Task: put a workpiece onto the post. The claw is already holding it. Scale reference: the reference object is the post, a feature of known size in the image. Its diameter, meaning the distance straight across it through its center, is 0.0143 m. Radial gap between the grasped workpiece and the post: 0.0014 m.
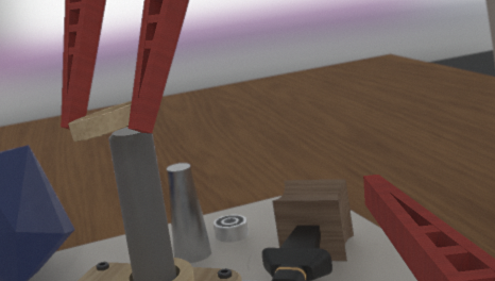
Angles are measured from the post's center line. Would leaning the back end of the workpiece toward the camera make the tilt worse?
No
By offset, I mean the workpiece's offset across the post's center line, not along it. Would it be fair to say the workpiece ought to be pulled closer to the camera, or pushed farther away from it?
pushed
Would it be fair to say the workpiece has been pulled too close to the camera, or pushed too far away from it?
pulled
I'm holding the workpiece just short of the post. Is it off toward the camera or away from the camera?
It's off toward the camera.
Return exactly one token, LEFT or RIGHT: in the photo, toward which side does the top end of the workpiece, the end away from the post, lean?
LEFT
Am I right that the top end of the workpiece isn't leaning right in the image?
Yes
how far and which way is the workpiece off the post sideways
5.0 mm left
